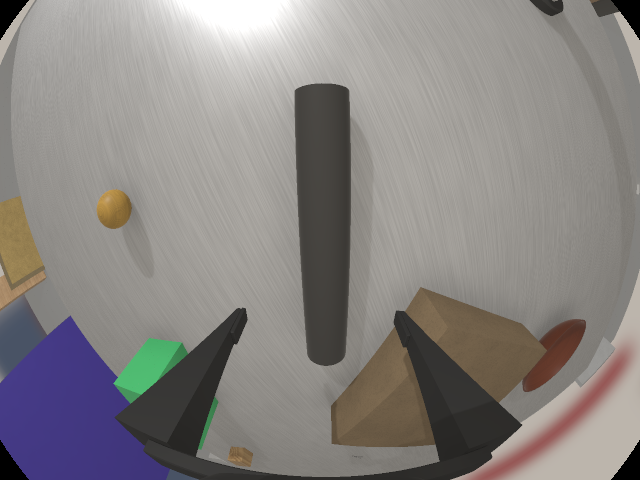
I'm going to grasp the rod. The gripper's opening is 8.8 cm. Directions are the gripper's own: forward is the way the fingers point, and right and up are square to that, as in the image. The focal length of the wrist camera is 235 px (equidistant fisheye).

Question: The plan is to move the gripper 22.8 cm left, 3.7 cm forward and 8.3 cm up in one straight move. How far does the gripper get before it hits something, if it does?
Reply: All the way
